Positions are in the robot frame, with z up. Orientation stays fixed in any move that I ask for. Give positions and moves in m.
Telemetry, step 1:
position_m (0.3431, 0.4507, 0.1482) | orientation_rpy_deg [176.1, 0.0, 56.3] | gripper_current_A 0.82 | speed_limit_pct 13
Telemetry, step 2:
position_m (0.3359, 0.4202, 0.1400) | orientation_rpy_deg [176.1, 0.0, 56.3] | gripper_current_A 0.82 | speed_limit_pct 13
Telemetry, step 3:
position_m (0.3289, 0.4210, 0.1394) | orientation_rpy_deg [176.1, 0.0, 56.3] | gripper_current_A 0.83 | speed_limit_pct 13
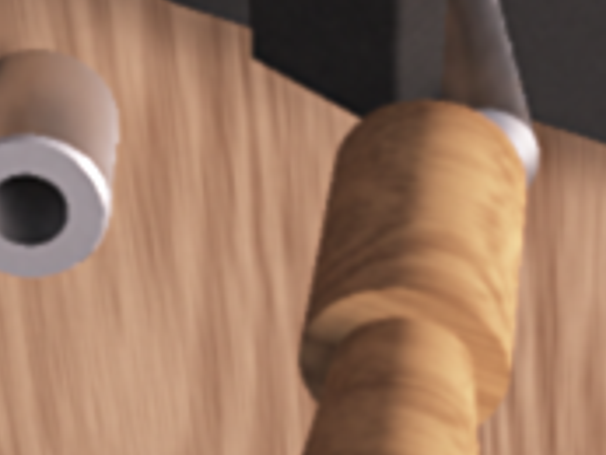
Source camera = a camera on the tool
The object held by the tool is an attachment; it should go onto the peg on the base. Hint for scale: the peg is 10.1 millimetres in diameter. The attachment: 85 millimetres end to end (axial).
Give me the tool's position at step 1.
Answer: (0.3431, 0.4507, 0.1482)
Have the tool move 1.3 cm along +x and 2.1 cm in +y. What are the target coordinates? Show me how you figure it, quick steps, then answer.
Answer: Now at (0.3289, 0.4210, 0.1394)
Move by (0.0130, 0.0210, 0.0000)
x: 0.3289 + 0.0130 = 0.3419
y: 0.4210 + 0.0210 = 0.4420
z: 0.1394 + 0.0000 = 0.1394
Answer: (0.3419, 0.4420, 0.1394)
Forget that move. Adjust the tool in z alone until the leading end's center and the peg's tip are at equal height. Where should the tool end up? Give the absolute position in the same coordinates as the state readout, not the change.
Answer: (0.3289, 0.4210, 0.1373)
